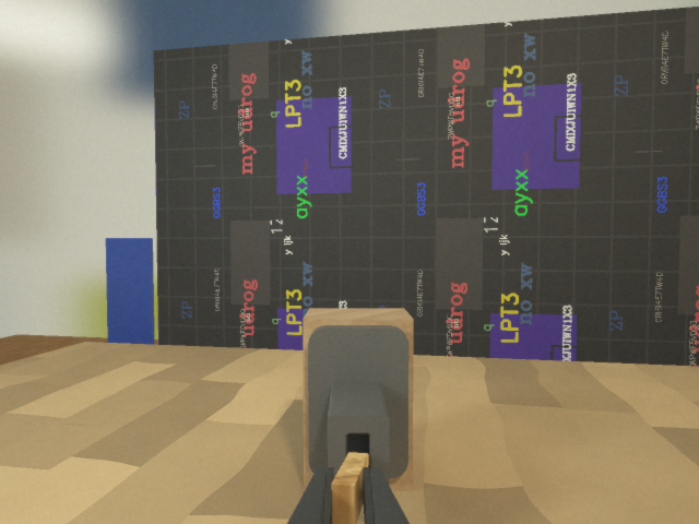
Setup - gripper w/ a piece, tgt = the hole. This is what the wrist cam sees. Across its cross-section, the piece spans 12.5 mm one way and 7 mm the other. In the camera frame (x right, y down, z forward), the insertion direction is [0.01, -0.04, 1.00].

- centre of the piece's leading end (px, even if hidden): (358, 470)
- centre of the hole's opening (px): (358, 453)
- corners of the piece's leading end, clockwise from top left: (349, 453), (367, 454), (367, 488), (349, 487)
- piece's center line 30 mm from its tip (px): (344, 503)
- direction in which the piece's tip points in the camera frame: [0.17, 0.09, 0.98]
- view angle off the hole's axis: 23 degrees
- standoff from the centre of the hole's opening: 1 mm
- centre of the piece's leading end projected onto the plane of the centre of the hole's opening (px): (358, 468)
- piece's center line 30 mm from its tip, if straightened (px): (360, 517)
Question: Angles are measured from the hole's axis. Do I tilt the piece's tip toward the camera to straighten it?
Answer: Yes.
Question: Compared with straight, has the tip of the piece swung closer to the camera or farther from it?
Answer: farther
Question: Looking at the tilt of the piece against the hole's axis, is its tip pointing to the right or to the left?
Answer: right
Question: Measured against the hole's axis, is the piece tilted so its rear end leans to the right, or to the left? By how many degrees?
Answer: left, 9 degrees
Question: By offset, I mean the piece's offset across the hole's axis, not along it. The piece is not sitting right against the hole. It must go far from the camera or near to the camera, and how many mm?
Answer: Near to the camera, by 5 mm.
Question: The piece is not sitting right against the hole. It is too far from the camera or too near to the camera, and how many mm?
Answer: Too far from the camera, by 5 mm.
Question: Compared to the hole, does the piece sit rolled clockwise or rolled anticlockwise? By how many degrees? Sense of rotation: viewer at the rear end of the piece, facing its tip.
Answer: 0 degrees
